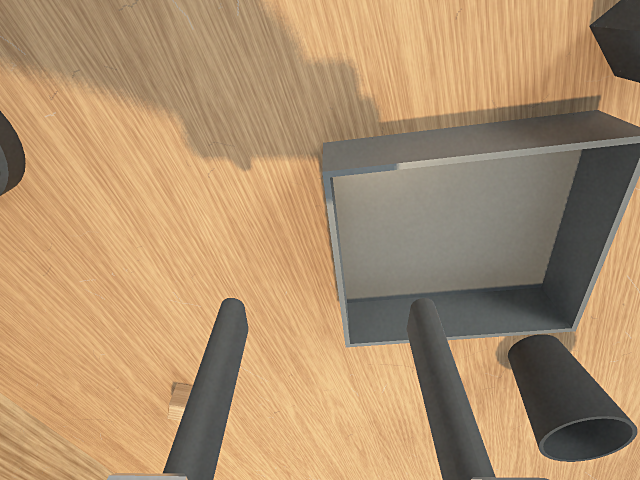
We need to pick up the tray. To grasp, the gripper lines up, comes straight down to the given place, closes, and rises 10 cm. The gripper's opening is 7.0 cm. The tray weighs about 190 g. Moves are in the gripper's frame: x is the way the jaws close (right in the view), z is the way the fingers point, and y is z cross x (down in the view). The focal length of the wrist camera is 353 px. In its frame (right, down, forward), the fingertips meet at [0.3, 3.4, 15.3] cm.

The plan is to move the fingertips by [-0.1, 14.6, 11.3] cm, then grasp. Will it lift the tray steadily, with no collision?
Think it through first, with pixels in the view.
Open fingertips: [288, 336] and [364, 336]
Their height above the table: 2.2 cm
Way in: clear.
Between the pads: nothing. They close 0.9 cm to the side of it.
Answer: No.

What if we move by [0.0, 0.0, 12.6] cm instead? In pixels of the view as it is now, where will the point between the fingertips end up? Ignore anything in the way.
[326, 188]

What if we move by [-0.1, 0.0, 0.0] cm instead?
[325, 317]

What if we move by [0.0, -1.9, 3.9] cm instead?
[327, 232]
